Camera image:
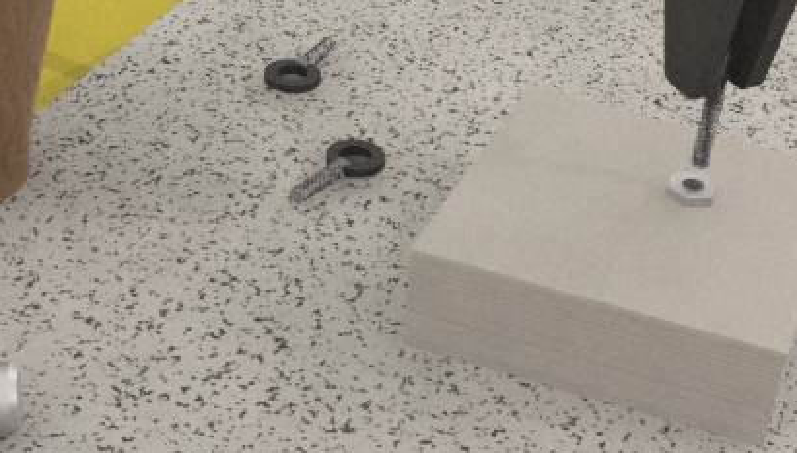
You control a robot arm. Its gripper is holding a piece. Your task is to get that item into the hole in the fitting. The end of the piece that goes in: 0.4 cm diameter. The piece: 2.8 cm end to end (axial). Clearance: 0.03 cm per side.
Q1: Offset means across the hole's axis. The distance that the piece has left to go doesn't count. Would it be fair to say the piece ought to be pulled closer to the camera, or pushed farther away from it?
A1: pulled
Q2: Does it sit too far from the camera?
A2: Yes.
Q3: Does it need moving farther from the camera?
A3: No.
